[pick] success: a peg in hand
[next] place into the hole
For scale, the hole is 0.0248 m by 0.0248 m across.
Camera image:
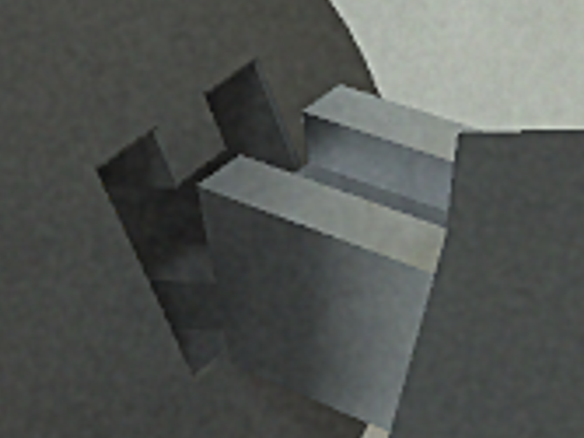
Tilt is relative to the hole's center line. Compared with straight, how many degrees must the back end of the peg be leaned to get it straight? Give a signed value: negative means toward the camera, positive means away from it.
-7°
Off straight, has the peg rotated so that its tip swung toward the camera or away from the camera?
Toward the camera
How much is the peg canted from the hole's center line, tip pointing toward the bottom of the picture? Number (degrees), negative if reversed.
-17
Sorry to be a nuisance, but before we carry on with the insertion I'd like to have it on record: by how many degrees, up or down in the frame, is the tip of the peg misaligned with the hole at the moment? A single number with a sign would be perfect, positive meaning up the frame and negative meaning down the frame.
+17°
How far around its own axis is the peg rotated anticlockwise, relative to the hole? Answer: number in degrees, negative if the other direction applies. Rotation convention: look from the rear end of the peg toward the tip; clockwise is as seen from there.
0
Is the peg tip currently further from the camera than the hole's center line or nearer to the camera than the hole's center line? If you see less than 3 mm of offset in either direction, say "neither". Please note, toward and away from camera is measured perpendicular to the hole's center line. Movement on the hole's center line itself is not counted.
Further
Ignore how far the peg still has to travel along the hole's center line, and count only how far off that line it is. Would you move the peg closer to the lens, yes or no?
Yes
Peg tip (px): (276, 220)
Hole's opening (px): (227, 216)
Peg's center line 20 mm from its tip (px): (426, 276)
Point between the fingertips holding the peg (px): (534, 268)
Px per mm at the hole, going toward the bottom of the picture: 9.3
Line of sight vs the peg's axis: 55 degrees
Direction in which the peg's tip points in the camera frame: [-0.85, -0.32, 0.41]
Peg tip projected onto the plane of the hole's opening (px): (252, 220)
